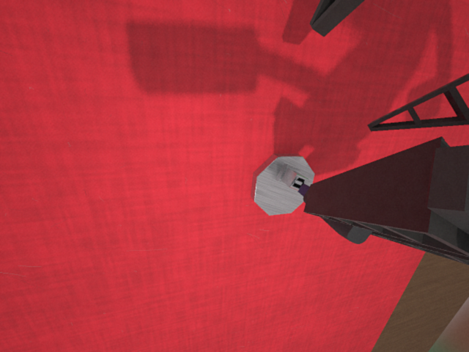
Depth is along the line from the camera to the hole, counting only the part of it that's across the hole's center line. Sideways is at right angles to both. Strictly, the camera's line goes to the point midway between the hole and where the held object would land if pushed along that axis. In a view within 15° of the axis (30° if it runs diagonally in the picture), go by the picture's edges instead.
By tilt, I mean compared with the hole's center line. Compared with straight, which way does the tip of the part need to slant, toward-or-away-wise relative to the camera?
Toward the camera

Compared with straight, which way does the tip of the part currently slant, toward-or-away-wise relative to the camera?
Away from the camera

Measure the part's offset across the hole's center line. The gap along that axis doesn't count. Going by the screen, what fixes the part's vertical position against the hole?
Bring it higher
